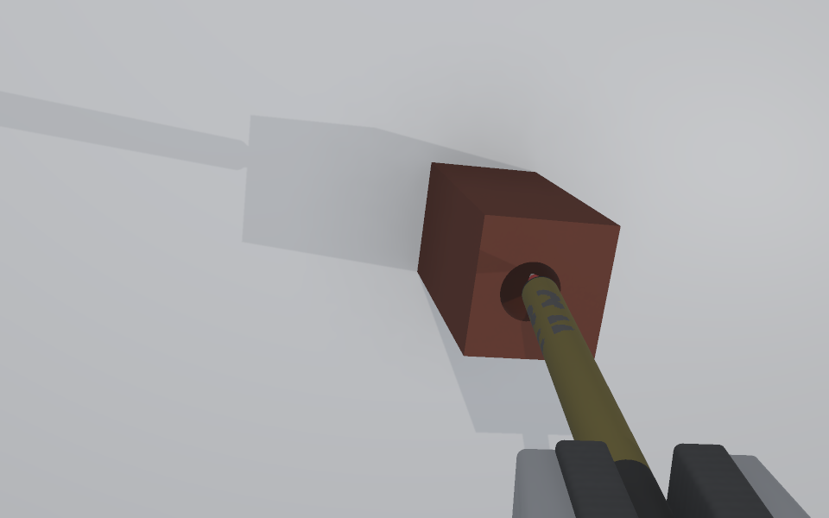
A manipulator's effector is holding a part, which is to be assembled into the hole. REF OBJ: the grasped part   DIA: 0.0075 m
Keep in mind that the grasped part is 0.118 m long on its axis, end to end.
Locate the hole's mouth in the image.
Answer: (530, 291)
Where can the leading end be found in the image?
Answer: (532, 275)
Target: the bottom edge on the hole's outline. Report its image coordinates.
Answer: (529, 321)
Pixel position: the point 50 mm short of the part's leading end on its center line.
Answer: (573, 370)
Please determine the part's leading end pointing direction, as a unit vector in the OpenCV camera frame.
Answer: [0.00, -0.29, 0.96]
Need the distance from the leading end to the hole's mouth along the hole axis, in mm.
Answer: 2.8 mm
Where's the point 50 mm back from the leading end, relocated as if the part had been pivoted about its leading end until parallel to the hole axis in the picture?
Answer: (624, 370)
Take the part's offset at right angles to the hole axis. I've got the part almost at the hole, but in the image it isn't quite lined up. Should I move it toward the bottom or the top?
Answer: bottom
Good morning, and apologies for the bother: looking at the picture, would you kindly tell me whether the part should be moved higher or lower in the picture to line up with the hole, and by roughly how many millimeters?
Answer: Lower, by 4.9 mm
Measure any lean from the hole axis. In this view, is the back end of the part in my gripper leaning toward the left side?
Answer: Yes
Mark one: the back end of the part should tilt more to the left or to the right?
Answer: right
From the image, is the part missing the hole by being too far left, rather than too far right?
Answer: Yes
